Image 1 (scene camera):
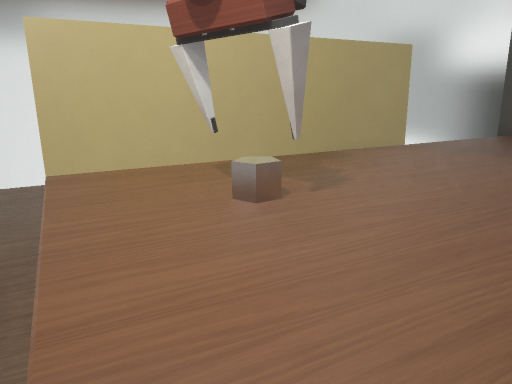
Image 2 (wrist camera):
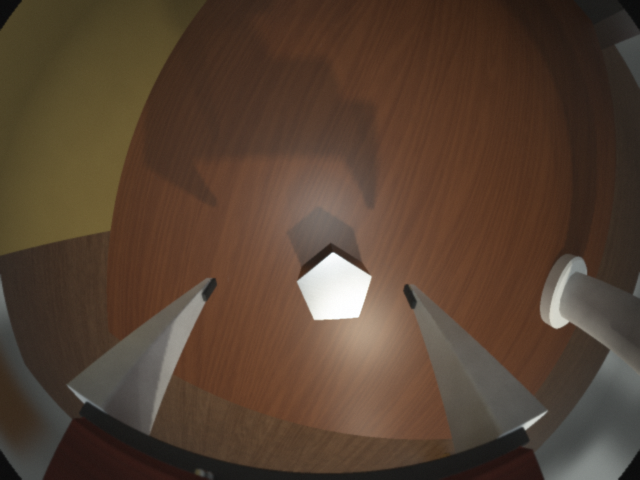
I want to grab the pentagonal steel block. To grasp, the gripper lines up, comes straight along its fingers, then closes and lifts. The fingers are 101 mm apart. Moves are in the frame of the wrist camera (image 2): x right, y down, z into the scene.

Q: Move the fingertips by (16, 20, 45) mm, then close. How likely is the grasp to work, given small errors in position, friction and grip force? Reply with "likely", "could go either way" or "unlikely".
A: likely

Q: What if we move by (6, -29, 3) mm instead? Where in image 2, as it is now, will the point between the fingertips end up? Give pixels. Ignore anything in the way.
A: (319, 229)

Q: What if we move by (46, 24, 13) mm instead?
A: (387, 319)

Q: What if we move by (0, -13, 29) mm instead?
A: (310, 257)

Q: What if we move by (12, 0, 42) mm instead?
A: (328, 274)

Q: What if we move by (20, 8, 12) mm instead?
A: (344, 296)

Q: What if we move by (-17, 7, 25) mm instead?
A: (283, 290)

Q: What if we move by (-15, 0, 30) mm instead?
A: (287, 277)
